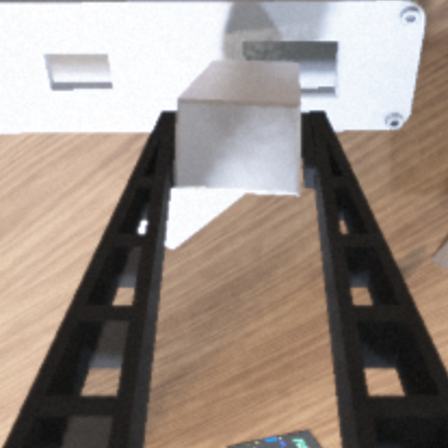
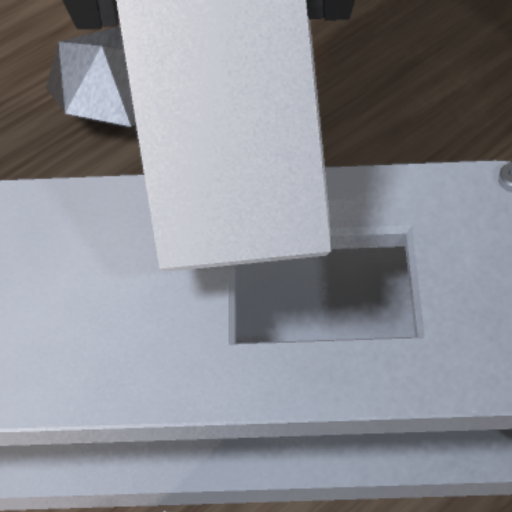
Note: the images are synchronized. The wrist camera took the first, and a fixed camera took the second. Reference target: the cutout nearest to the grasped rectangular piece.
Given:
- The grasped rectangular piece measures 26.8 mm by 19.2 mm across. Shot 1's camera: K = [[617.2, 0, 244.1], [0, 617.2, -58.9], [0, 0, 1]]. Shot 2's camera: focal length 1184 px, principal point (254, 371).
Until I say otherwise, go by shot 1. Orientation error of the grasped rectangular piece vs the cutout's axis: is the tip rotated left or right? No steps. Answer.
right

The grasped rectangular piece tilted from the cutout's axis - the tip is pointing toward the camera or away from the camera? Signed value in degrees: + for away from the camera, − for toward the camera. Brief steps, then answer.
If it were straight, the grasped rectangular piece would be seen about 43° from end-on
It's seen about 11° from end-on
Its tail end leans 43 - 11 = 32° toward the camera, so its tip points away from the camera
So: 32

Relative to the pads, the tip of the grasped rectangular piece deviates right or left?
right

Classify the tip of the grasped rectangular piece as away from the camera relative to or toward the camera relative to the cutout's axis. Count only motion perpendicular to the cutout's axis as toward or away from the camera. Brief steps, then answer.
Shot 1: tip at (255, 91), cutout at (291, 70)
Shot 2: tip at (248, 247), cutout at (323, 283)
Let g be the gap along the axis, d the offset away from shot 1's camera, and s the offset to the right in shot 1
s ≈ -12.1 mm
In shot 1 it looks 5.4 mm out along the axis: 0.66 g + 0.75 d + 0.03 s = 5.4
In shot 2 it looks 5.9 mm out along the axis: 0.63 g - 0.77 d + 0.08 s = 5.9
Solving: g = 9.8 mm, d = -0.9 mm
So: toward

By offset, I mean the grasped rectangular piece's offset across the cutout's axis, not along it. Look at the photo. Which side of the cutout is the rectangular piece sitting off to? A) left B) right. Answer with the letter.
A
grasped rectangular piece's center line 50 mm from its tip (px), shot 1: (241, 132)
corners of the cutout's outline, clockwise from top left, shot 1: (245, 43), (340, 42), (335, 96), (245, 96)
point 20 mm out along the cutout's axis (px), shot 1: (296, 115)
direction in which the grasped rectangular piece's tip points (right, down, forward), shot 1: [0.08, 0.05, 1.00]
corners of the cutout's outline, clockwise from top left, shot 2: (234, 236), (406, 229), (418, 333), (234, 339)
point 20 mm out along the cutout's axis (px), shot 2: (323, 201)
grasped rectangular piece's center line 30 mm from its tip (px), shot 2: (224, 59)
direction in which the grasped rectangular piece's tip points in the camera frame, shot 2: [0.12, 0.91, 0.39]
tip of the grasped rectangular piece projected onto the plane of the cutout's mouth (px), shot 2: (251, 284)
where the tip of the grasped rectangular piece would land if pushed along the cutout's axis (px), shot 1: (254, 70)

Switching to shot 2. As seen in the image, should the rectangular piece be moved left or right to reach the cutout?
Right

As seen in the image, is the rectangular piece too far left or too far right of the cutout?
Too far left

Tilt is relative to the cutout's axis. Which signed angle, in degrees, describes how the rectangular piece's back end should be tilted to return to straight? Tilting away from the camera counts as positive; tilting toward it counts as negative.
-32°

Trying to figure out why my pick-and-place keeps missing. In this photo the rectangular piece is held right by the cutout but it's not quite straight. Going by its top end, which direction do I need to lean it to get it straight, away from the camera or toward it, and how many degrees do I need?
Toward the camera, 32°
